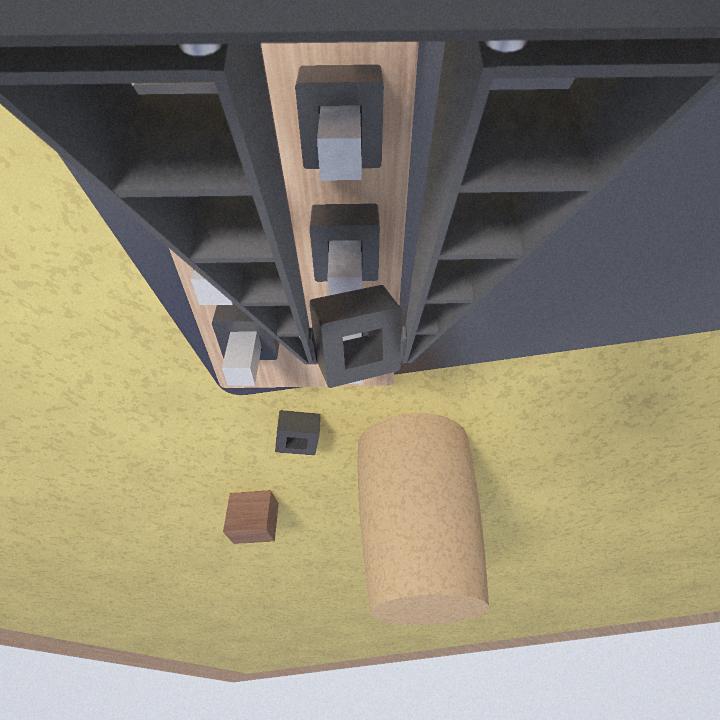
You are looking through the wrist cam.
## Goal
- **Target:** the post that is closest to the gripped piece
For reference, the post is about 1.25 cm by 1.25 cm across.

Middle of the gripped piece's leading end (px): [349, 323]
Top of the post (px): [345, 290]
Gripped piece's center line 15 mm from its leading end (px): [362, 347]
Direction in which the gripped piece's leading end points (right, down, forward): [-0.32, -0.59, 0.74]
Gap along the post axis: 13.9 mm
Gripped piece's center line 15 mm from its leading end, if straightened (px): [349, 354]
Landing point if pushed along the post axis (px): [349, 298]
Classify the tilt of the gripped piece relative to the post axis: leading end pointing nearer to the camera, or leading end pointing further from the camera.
Further
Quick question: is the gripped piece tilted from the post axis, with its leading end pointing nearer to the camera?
No
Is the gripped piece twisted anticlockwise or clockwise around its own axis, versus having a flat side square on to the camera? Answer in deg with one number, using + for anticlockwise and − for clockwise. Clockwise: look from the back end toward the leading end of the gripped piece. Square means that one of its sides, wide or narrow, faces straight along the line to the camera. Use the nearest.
-21.4
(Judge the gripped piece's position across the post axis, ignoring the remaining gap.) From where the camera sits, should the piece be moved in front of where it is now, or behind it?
in front
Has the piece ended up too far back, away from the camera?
Yes
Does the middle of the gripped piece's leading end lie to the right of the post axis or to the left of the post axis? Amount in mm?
Right, 1.5 mm
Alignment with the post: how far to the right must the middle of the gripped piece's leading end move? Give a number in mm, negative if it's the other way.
-1.5
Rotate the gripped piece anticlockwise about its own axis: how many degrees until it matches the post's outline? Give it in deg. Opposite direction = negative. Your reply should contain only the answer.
0.0
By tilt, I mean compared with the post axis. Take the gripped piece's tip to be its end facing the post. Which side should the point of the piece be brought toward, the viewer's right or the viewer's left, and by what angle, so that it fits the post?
The viewer's right, 17.6°
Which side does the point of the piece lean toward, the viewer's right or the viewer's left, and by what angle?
The viewer's left, 17.6°
